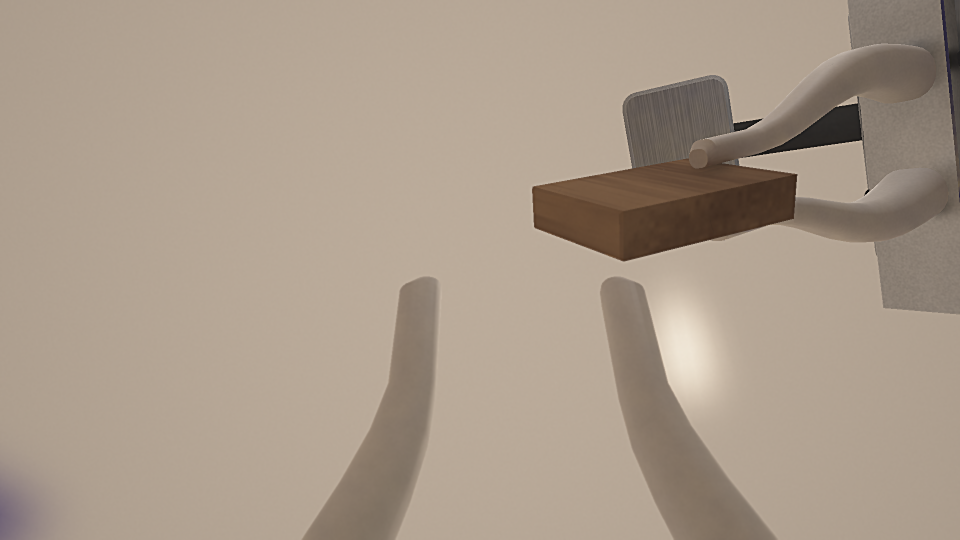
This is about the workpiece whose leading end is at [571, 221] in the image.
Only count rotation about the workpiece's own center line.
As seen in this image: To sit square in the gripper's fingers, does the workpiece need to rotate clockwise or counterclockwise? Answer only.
counterclockwise
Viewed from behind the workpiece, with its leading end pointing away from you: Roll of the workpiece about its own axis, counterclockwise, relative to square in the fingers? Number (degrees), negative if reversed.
+11.9
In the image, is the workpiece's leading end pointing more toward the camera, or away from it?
toward
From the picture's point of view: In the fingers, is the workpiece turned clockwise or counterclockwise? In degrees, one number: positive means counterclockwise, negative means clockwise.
-11.9
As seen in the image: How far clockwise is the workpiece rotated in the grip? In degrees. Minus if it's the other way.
+11.9
